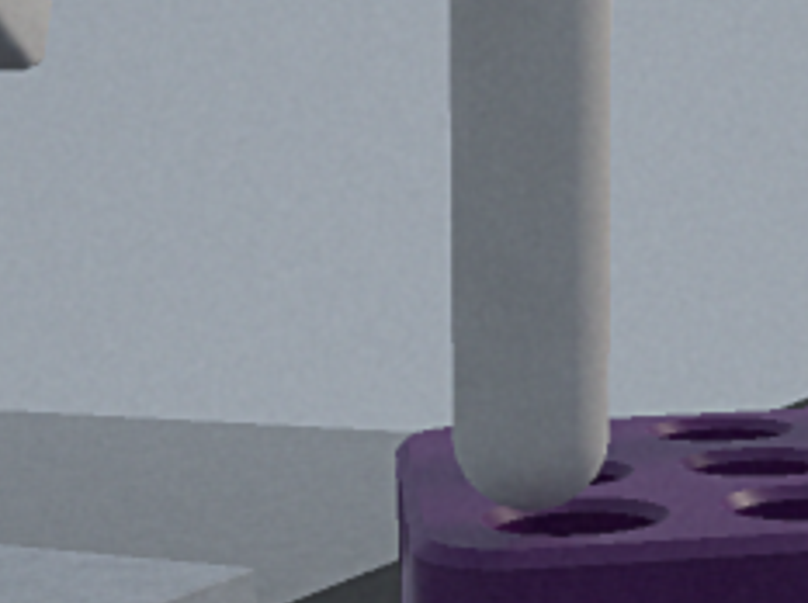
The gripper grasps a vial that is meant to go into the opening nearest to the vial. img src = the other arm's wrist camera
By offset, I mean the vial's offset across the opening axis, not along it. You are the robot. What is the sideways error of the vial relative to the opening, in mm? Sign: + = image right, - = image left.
-4.8 mm

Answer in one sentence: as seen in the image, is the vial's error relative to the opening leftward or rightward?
Its error is leftward.

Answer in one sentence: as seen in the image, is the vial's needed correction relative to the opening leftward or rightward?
Its needed correction is rightward.

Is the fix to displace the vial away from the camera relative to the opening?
Yes

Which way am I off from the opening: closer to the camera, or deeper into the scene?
Closer to the camera.

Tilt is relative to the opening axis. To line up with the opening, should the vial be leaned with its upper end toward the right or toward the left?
Its upper end should be leaned toward the left.

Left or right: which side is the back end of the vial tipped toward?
Right

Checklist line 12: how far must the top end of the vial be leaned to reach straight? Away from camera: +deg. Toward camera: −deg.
2°

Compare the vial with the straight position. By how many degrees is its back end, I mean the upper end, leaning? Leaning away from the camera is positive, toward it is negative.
-2°
